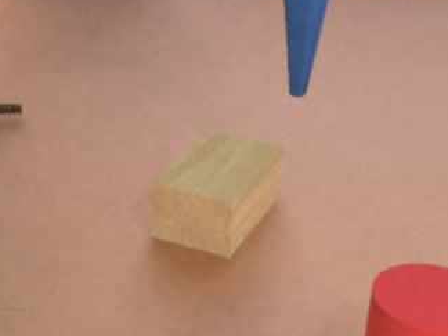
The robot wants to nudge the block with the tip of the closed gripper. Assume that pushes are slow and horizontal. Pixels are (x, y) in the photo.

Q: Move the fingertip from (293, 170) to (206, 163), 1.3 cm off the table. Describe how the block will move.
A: It slides, and turns counterclockwise by about 15° (seen from above).
